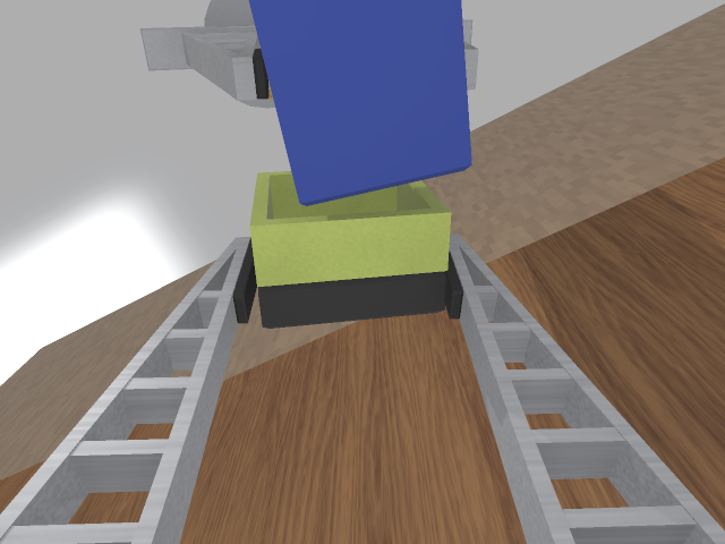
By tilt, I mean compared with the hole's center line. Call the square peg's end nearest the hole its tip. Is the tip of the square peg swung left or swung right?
It's swung right.
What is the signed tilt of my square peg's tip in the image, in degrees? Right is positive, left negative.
9°
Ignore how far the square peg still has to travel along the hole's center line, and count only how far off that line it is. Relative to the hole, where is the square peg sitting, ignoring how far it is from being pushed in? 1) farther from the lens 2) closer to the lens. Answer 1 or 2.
2
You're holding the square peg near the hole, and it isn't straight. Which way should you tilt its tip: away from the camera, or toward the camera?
toward
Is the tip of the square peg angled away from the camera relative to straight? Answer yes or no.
yes
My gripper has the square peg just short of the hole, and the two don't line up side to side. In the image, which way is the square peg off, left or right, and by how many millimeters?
Right, 6.7 mm
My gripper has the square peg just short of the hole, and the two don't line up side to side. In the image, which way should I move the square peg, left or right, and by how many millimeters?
Left, 6.7 mm
